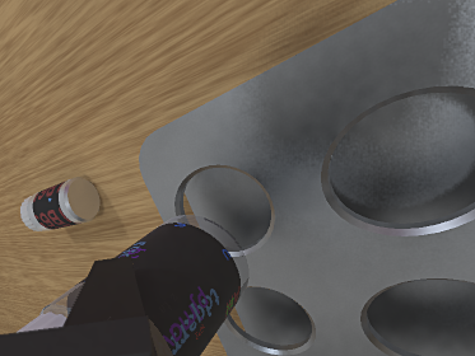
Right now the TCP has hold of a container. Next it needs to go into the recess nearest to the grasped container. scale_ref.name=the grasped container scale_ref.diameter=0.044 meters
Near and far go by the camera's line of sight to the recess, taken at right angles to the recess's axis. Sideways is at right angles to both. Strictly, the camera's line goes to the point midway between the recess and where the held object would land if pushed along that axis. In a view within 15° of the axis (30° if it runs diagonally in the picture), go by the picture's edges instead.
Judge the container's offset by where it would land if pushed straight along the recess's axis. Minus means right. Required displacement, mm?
5 mm
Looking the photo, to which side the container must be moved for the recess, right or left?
Left
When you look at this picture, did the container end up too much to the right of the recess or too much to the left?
right
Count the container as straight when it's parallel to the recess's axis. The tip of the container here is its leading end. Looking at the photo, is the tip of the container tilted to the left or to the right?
To the right.
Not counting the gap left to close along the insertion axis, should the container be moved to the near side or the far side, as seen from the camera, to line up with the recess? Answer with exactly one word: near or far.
near
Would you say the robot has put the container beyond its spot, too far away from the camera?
Yes
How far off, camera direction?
2 mm too far from the camera.
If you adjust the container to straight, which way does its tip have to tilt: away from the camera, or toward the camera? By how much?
Toward the camera, 2 degrees
